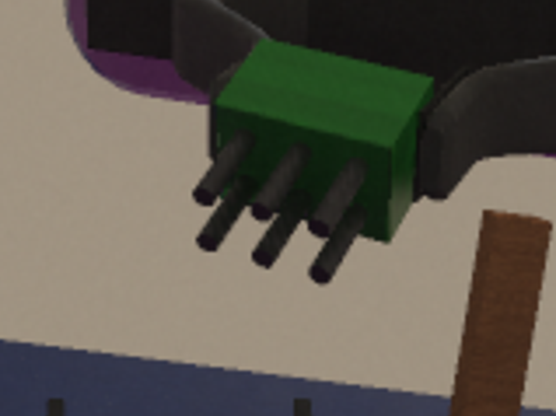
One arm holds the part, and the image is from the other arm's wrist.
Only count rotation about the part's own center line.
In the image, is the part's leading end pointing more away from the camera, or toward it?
Toward

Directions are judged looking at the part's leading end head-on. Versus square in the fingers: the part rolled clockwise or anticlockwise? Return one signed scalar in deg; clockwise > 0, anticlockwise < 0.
4

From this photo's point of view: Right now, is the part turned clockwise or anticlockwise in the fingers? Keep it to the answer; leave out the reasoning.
Clockwise
